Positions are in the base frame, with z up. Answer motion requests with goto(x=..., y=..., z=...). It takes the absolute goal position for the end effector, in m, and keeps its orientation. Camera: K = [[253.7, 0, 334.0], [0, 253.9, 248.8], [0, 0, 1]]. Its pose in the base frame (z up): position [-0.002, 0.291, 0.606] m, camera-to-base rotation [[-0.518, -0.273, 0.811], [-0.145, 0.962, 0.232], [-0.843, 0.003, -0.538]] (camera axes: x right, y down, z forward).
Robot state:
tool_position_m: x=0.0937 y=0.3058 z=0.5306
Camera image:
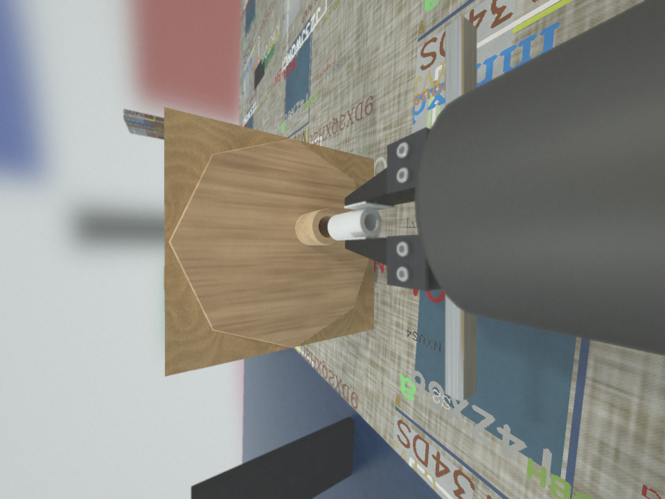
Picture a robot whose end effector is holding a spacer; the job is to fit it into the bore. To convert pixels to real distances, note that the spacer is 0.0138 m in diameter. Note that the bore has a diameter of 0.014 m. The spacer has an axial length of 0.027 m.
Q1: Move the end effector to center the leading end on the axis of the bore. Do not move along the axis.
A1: goto(x=0.0944, y=0.3032, z=0.5216)
